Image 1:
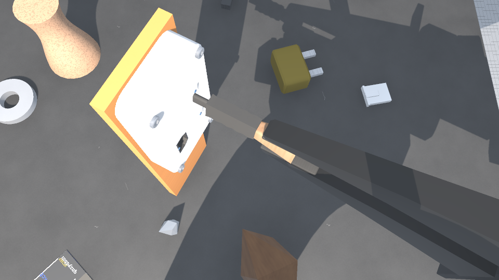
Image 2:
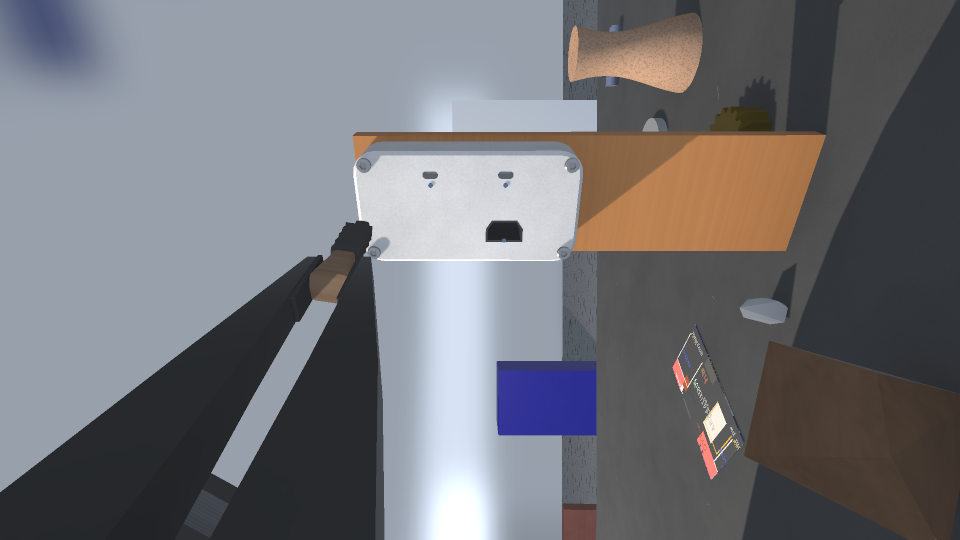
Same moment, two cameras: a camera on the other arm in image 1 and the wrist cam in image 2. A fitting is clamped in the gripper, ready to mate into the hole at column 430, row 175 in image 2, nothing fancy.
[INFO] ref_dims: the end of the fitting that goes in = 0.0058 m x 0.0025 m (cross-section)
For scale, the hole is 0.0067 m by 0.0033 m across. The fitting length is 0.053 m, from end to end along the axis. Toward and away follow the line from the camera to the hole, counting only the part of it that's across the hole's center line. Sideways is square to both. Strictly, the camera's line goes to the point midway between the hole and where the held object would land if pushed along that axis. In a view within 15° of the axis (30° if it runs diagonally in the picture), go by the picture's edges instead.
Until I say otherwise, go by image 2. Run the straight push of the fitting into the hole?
No. Roll the fitting 10° counterclockwise, as seen from its tail end. Shift the fitting 17 mm right and 29 mm to the near side. Then push it straight in.
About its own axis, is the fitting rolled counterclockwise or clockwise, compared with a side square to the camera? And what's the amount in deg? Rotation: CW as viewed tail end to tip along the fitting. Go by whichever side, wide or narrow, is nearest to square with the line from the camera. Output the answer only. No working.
counterclockwise, 21°
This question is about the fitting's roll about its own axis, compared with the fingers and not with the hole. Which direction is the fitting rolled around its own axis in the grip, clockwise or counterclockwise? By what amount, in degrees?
clockwise, 10°
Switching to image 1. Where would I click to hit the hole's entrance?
(199, 84)
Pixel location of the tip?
(193, 97)
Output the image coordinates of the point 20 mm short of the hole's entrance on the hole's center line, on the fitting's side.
(231, 100)
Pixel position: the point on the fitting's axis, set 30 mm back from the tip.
(251, 126)
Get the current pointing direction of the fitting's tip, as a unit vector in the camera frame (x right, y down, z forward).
[-0.89, -0.45, 0.10]
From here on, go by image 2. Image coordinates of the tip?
(362, 223)
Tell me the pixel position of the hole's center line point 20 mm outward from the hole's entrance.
(425, 190)
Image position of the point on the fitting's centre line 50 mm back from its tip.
(332, 282)
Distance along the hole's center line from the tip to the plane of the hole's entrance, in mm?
10 mm
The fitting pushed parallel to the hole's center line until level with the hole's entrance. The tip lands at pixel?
(367, 214)
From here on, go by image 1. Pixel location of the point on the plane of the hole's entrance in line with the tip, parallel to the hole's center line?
(174, 87)
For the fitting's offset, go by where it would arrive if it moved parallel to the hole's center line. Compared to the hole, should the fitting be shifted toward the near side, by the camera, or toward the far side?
Toward the far side, 33 mm.
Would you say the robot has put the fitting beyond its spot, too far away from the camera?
No
